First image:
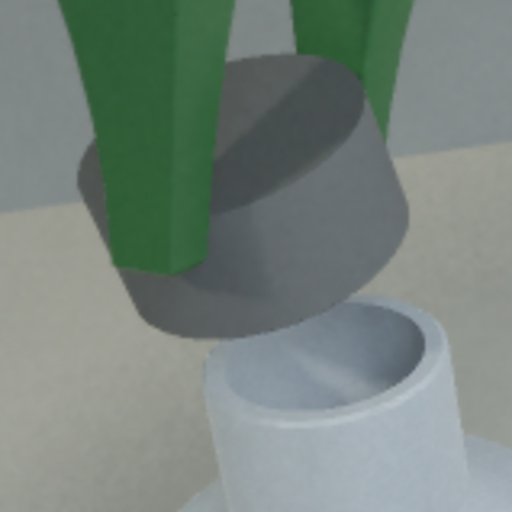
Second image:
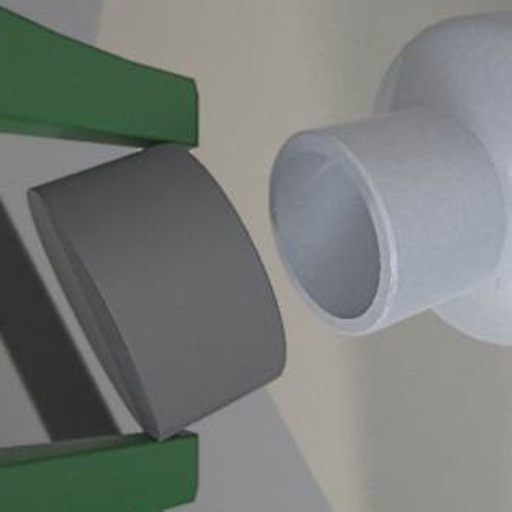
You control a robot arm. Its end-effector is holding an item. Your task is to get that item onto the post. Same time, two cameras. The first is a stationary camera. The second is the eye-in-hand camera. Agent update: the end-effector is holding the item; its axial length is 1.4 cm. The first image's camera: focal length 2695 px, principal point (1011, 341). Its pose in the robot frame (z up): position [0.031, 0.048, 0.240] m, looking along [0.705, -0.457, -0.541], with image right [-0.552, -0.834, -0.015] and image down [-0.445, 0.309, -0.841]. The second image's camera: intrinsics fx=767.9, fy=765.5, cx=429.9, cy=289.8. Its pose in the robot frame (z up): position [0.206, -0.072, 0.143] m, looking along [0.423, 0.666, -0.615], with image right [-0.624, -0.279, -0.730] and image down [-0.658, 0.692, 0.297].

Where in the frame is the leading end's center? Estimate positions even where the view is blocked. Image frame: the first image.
(272, 252)
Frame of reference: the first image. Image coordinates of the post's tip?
(324, 355)
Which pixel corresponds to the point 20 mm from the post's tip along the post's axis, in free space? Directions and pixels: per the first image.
(292, 177)
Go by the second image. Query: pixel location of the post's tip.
(324, 237)
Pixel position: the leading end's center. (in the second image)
(219, 264)
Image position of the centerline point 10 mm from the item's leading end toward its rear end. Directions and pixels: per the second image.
(128, 304)
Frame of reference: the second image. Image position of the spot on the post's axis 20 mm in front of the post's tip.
(154, 290)
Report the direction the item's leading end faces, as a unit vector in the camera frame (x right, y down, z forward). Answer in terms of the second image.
[0.78, -0.41, 0.48]
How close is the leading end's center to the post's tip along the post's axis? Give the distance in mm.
11.2 mm
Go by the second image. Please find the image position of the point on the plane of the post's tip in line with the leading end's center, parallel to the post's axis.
(307, 237)
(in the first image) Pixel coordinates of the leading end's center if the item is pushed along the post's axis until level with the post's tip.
(290, 350)
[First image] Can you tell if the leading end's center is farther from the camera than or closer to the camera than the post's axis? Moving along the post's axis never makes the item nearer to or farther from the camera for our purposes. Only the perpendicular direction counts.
Farther
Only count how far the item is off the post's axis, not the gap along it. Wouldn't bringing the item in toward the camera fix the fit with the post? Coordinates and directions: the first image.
Yes
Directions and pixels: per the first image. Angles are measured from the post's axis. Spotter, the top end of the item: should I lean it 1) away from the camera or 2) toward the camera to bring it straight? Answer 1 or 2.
1
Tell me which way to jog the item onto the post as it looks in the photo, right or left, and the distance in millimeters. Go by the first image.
Right, 3.1 millimeters
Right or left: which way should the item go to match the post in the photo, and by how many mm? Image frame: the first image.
Right, 3.1 mm
